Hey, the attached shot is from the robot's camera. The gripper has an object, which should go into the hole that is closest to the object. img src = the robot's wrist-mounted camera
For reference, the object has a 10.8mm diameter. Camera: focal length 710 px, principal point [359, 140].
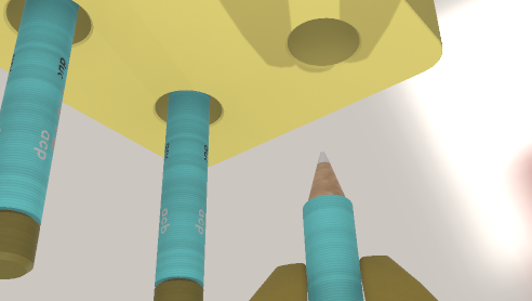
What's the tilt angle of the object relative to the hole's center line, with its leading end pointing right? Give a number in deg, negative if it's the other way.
-1
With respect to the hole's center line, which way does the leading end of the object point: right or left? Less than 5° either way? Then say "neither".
neither
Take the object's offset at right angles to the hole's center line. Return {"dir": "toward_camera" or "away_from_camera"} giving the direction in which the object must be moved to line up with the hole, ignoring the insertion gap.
{"dir": "toward_camera"}
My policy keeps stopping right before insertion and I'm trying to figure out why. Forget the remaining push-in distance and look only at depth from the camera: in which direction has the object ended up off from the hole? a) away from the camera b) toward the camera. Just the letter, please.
a
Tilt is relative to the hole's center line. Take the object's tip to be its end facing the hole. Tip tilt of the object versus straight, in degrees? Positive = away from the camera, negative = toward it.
+4°
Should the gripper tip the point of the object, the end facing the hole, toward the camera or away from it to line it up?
Toward the camera
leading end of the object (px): [322, 153]
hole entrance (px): [323, 44]
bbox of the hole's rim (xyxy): [287, 19, 359, 67]
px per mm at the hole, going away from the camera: 2.8
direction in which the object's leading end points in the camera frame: [-0.10, -0.79, 0.60]
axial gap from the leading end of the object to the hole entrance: 26 mm
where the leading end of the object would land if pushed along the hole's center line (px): [316, 63]
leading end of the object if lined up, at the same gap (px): [330, 135]
